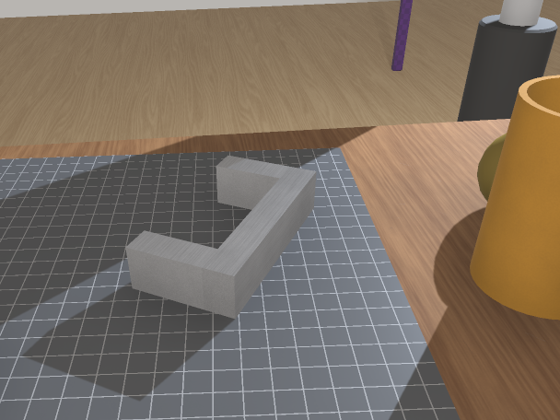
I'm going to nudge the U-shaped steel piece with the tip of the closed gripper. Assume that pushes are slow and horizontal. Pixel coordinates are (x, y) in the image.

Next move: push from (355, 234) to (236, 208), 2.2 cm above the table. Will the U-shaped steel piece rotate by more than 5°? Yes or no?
Yes
